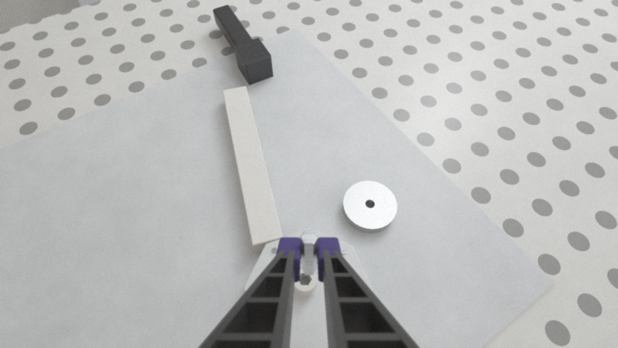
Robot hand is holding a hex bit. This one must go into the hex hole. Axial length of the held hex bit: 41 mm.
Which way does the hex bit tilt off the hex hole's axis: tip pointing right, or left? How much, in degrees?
0°
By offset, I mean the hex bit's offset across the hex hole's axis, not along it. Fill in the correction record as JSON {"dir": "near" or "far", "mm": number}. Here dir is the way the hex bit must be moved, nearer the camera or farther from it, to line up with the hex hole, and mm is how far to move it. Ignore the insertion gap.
{"dir": "far", "mm": 3.1}
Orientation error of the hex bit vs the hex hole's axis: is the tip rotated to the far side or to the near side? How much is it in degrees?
3° to the near side
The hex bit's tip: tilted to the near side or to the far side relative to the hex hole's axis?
Near side
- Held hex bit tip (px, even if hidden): [309, 269]
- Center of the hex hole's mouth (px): [304, 279]
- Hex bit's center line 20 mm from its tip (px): [309, 255]
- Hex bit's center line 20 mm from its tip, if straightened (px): [309, 256]
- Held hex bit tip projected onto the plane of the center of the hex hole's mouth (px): [309, 284]
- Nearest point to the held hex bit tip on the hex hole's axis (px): [304, 263]
